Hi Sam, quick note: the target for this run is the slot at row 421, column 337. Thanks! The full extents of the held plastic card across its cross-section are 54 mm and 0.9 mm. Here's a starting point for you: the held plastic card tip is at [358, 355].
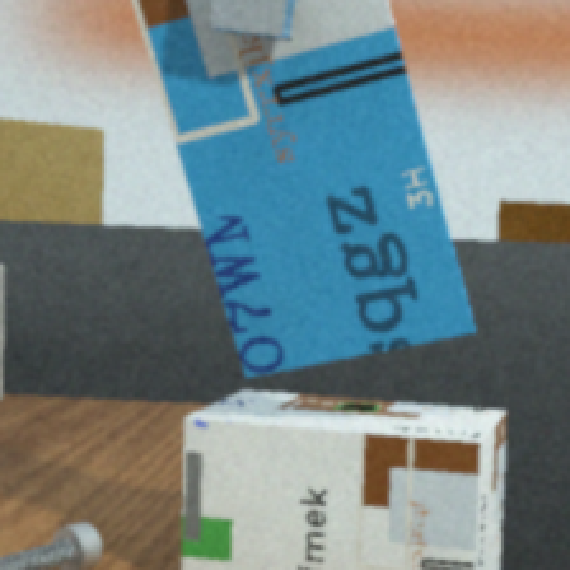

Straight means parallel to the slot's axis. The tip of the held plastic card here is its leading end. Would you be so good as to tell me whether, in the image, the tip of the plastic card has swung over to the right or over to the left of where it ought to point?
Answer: It has swung 17.4° over to the right.

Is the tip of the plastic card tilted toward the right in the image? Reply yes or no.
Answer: yes

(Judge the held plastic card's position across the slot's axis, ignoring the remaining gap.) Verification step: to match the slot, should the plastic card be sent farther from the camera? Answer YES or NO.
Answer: YES

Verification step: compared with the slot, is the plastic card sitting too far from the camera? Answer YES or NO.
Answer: NO

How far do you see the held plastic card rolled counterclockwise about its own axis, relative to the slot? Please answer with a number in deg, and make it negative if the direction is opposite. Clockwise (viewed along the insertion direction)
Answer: -3.7

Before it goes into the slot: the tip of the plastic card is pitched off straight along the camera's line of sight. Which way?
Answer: Away from the lens

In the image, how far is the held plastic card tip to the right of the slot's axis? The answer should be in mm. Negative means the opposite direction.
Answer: 4.1

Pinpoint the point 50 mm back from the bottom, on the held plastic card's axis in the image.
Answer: [294, 130]

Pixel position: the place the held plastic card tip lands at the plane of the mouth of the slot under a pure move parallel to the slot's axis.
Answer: [355, 439]

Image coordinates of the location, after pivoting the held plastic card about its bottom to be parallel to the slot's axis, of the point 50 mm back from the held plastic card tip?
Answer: [366, 123]

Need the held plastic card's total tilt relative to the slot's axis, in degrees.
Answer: 17.6 degrees
